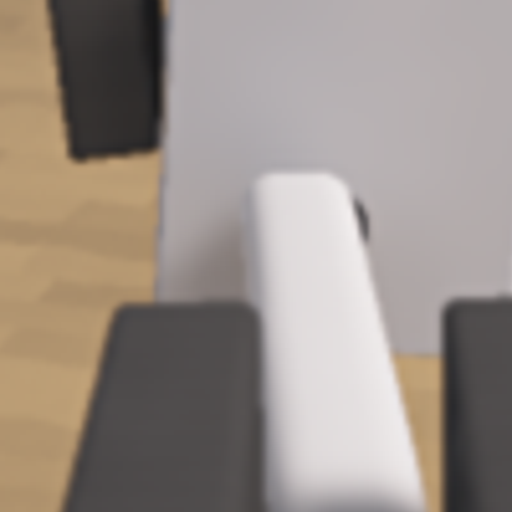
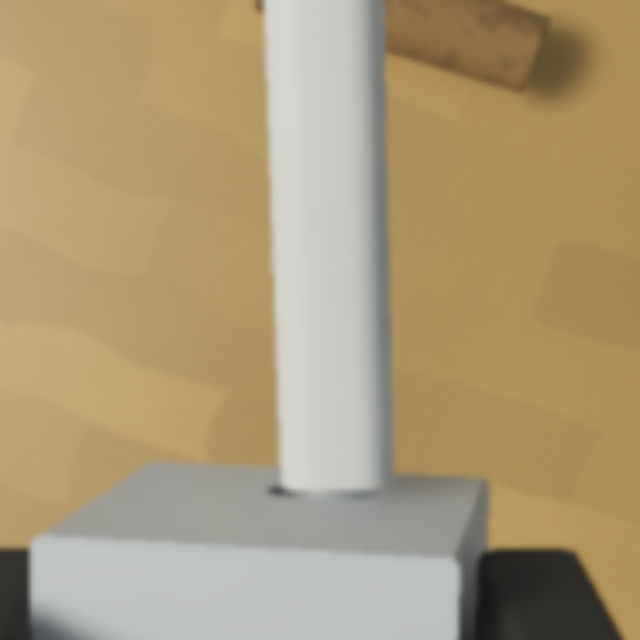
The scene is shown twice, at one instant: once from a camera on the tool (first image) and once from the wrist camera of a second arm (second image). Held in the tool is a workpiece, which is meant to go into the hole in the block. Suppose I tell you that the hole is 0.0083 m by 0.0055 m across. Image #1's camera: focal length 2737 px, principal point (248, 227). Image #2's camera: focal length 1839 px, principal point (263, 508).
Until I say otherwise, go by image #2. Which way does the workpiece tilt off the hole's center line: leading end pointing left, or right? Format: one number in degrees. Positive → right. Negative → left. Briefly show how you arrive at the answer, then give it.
Leading end at (338, 482)
30 mm back along its center line: (325, 48)
If it were straight, that would be at (348, 49)
The difference has a component of 23.1 px left
At about 14.81 px/mm, that's 23.1 / 14.81 = 1.6 mm
Its tail end leans asin(1.6 / 30) = 3° that way, so its leading end points right
Final answer: 3
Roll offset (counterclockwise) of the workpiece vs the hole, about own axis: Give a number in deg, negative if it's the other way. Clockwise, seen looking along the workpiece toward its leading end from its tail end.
5
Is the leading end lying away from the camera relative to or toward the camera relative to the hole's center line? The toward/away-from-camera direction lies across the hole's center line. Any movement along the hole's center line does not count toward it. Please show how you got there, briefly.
Image #2: leading end at (338, 482), hole at (322, 492)
Image #1: leading end at (295, 208), hole at (313, 225)
Let g be the gap along the axis, d the offset away from image #2's camera, and s the offset to the right in image #2
s ≈ 1.1 mm
In image #2 it looks 0.7 mm out along the axis: 0.98 g + 0.18 d = 0.7
In image #1 it looks -1.2 mm out along the axis: 0.27 g + 0.96 d + 0.1 s = -1.2
Solving: g = 1.0 mm, d = -1.7 mm
Final answer: Toward
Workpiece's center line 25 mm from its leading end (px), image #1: (310, 297)
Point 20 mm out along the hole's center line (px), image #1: (310, 305)
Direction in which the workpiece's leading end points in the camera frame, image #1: [-0.02, -0.23, 0.97]
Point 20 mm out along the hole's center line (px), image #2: (328, 212)
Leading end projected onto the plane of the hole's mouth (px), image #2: (337, 496)
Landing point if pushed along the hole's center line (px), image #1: (296, 204)
